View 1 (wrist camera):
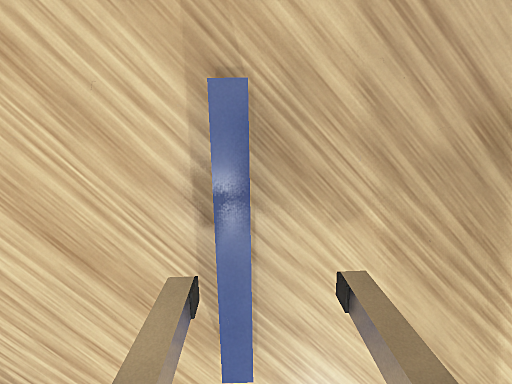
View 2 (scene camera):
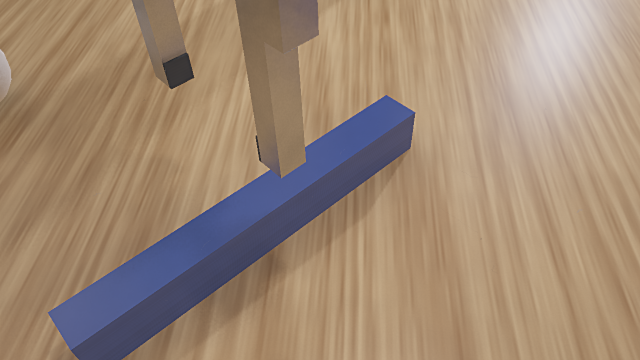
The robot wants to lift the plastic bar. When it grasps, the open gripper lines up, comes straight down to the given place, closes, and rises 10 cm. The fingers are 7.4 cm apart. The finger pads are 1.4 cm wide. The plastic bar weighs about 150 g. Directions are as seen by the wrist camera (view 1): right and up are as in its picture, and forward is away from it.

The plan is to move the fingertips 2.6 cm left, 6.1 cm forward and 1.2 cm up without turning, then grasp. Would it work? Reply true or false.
true

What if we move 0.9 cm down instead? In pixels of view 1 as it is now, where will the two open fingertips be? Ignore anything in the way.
(198, 303) and (336, 298)

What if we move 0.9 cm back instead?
(195, 293) and (341, 288)

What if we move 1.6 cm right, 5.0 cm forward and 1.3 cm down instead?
(235, 281) and (337, 277)

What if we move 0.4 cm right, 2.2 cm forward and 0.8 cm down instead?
(212, 288) and (331, 284)

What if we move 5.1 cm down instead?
(198, 383) and (336, 377)

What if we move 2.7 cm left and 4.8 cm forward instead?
(174, 264) and (278, 260)
